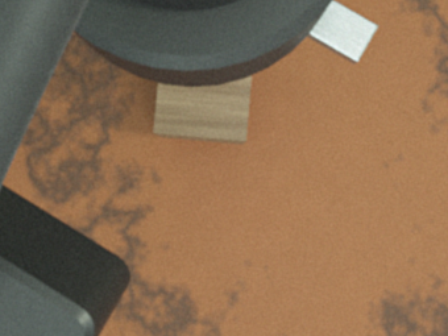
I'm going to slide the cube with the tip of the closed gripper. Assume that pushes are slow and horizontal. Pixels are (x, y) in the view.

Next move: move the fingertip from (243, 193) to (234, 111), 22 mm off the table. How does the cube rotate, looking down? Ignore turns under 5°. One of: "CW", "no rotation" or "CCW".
CCW
